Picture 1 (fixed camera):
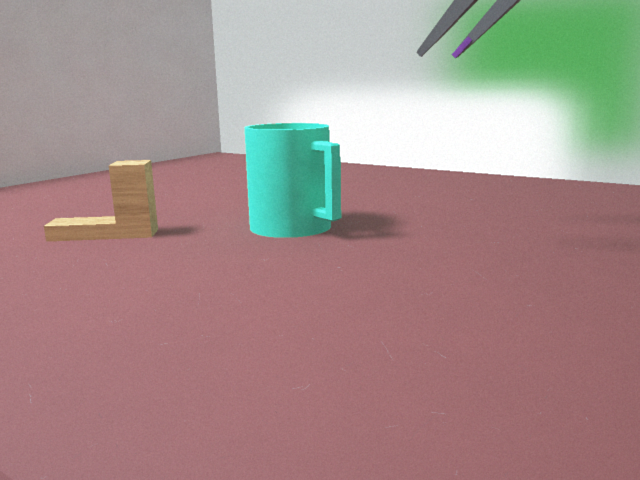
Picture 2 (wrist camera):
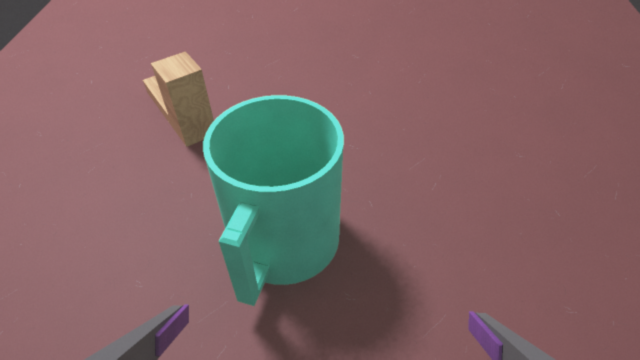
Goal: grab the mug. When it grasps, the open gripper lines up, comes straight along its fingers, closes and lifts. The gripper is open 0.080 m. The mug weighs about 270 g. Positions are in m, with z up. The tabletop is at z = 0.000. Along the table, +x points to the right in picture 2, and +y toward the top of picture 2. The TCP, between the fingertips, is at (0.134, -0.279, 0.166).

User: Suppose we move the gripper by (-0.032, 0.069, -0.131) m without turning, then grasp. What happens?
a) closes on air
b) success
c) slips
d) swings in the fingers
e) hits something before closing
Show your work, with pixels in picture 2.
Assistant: Open fingertips: (207, 301) and (338, 304)
Their height above the table: 0.035 m
Way in: clear.
Between the pads: nothing. They close 0.005 m short of it.
Answer: a

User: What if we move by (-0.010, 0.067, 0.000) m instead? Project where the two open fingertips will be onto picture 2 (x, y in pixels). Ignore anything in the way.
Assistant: (197, 150) and (403, 153)

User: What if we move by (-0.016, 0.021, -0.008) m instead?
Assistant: (157, 264) and (398, 269)
